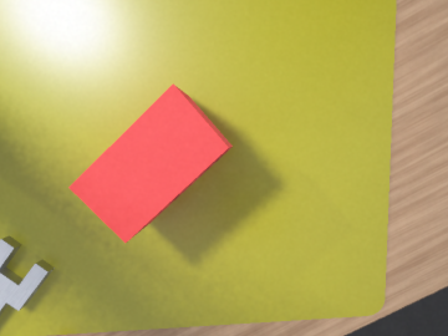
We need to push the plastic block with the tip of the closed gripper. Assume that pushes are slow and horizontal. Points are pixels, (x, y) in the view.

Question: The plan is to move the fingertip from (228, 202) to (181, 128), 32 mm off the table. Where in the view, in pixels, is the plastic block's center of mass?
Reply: (159, 164)

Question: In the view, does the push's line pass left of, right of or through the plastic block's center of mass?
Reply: Right of it

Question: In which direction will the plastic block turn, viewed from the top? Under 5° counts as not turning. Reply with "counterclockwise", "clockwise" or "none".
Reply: counterclockwise
